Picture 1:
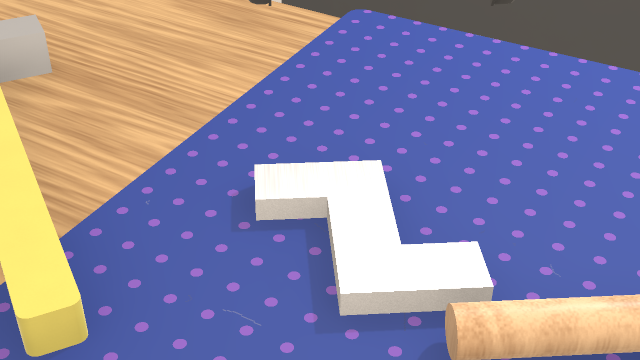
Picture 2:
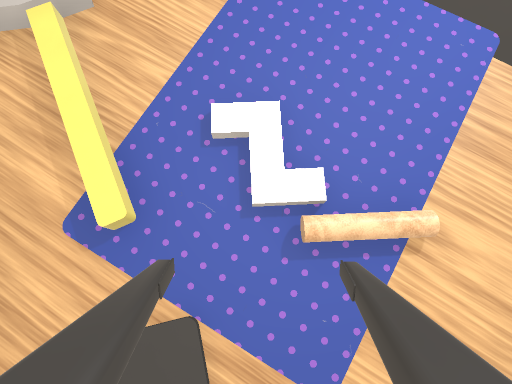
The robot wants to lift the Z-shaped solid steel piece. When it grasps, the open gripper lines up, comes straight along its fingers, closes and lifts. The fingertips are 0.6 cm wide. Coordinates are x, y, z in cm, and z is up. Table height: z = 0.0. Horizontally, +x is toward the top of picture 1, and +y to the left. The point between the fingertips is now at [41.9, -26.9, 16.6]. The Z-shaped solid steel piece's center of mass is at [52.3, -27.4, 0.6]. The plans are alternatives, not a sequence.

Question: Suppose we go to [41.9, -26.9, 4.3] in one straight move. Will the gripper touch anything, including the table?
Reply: No.

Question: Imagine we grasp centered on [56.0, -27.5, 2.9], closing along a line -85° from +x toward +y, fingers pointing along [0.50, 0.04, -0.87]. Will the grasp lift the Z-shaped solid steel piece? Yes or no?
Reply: No

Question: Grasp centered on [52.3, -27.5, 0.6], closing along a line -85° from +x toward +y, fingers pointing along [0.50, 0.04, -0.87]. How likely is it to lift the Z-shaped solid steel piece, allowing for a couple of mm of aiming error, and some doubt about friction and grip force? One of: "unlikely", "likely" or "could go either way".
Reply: likely

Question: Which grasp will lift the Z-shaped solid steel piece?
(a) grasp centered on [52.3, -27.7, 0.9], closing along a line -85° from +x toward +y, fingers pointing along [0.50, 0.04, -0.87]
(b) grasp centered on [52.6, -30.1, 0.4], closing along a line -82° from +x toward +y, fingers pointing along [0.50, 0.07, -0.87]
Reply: (a)

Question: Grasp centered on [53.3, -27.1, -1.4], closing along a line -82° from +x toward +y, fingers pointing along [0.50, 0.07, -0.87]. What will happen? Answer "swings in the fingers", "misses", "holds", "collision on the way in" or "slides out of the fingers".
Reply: collision on the way in

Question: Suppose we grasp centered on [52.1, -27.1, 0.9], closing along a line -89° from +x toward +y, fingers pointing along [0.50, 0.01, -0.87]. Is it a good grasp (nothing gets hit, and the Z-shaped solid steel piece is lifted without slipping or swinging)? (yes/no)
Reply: yes

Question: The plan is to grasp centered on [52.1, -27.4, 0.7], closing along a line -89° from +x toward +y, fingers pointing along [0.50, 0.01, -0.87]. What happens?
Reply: It's held firmly, and lifts cleanly.

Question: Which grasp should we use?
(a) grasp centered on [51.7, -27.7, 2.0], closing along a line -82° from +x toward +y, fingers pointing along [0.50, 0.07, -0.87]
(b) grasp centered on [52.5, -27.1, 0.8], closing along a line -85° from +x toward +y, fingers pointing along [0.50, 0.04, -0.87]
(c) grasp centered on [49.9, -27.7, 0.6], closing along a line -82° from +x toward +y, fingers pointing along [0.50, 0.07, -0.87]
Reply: (b)
